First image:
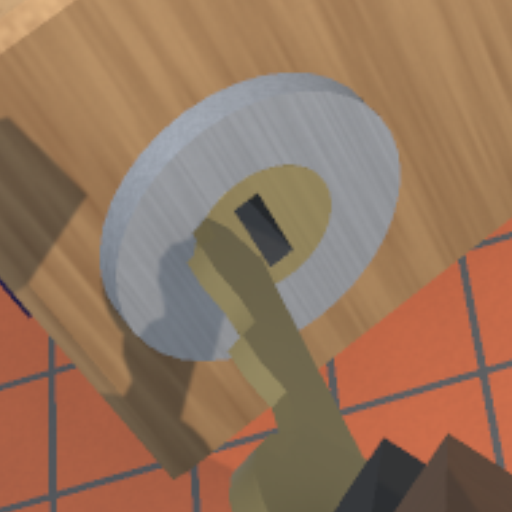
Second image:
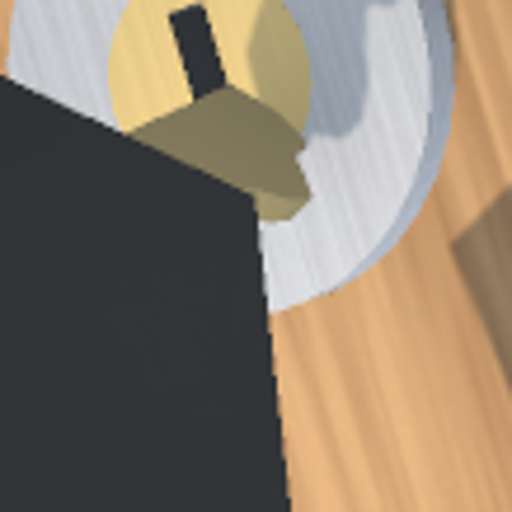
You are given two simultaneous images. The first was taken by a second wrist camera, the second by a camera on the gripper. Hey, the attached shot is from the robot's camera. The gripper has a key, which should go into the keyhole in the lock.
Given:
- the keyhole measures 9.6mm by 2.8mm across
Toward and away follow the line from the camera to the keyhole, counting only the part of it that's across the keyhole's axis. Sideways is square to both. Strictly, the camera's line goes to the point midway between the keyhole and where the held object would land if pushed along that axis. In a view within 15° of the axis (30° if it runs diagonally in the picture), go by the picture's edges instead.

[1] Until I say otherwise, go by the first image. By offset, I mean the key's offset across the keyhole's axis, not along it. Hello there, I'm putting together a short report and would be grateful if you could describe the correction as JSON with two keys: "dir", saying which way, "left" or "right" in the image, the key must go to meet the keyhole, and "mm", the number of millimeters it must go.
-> {"dir": "right", "mm": 3.7}
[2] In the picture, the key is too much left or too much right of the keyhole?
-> Too much left
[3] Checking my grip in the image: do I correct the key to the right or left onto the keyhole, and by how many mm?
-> Right, 3.7 mm
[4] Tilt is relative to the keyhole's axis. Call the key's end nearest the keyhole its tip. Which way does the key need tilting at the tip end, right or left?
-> Left
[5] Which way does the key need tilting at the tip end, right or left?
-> Left
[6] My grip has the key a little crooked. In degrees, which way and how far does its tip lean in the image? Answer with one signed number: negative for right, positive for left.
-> -10°
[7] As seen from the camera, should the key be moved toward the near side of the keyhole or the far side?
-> far
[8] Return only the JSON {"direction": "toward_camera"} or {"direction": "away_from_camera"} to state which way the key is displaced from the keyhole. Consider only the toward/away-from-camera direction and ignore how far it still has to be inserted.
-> {"direction": "toward_camera"}
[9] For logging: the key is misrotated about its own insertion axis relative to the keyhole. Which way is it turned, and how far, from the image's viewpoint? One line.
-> counterclockwise 25 degrees
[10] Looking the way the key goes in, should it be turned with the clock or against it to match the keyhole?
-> With it
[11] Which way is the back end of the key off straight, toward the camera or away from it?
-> Toward the camera, by 6°.
